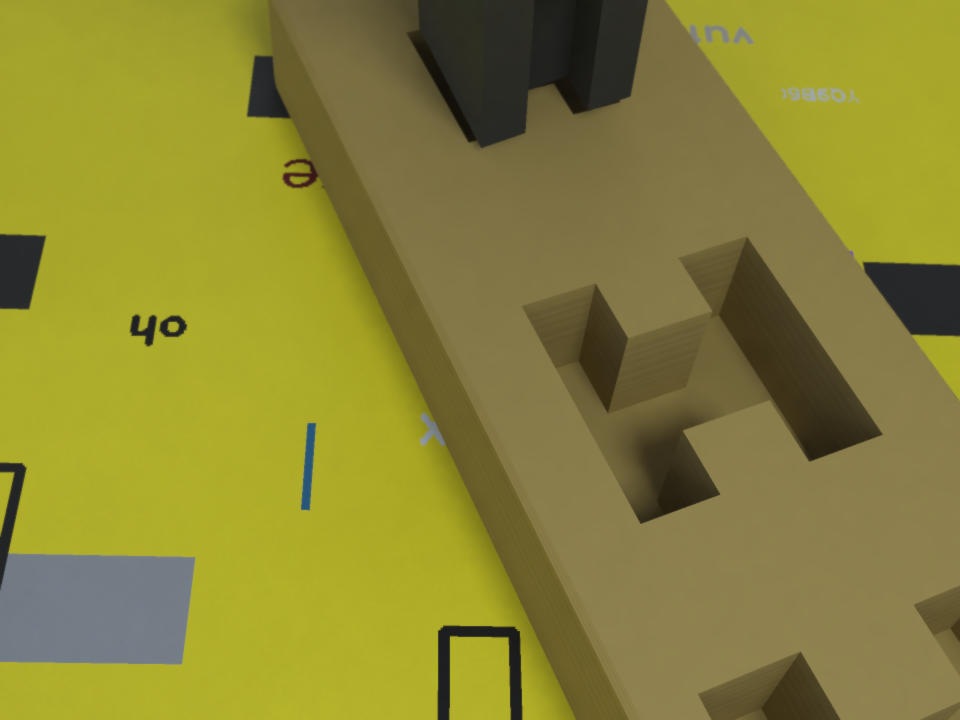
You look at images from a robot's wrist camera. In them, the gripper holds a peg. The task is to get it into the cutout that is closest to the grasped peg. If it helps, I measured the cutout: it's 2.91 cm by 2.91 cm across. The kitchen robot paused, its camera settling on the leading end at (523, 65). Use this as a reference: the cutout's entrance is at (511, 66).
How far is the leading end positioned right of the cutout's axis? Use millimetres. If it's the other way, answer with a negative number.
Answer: 2.0

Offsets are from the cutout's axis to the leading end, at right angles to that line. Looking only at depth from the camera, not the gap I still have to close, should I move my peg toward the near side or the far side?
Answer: Toward the far side.

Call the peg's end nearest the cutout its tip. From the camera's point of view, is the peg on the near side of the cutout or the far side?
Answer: The near side.

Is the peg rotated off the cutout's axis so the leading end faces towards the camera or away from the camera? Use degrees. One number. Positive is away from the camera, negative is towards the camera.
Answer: 8.9

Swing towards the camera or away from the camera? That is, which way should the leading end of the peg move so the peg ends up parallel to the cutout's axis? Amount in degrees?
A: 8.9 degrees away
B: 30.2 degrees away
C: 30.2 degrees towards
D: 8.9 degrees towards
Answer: D

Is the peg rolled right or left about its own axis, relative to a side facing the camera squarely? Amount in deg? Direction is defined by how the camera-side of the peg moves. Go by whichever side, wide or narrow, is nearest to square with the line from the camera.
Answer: right, 26.7 degrees

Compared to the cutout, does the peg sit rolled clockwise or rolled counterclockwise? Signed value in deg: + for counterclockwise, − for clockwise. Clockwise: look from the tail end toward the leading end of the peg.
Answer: 0.2
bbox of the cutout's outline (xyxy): [412, 1, 612, 138]
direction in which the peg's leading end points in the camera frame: [-0.01, 0.44, 0.90]
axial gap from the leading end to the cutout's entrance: 3.1 mm
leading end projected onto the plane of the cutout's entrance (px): (521, 78)
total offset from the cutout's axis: 3.4 mm
